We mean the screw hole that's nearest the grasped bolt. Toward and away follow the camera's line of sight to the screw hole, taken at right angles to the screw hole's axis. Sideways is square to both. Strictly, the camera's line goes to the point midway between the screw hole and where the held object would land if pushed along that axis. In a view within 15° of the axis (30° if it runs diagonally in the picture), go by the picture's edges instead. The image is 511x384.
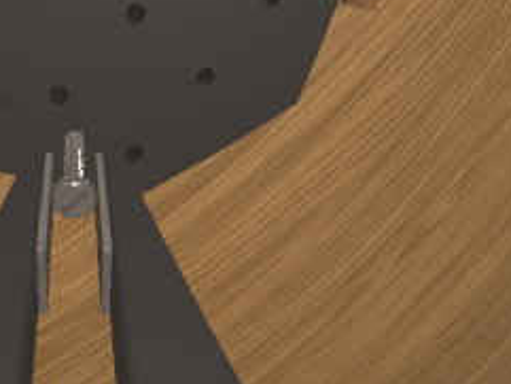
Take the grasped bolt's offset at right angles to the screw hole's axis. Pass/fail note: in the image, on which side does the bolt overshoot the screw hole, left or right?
Left

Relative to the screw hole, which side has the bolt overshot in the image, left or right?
Left

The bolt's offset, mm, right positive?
-1.9 mm

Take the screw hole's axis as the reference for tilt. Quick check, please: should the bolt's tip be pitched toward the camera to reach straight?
Yes

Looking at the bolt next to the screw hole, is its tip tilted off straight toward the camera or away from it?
Its tip is tilted off away from the camera.

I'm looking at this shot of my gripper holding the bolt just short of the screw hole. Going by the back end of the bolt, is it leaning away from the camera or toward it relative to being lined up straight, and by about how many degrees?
Toward the camera, 7.2°

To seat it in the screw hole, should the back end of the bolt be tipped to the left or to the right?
right

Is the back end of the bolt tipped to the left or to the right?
left
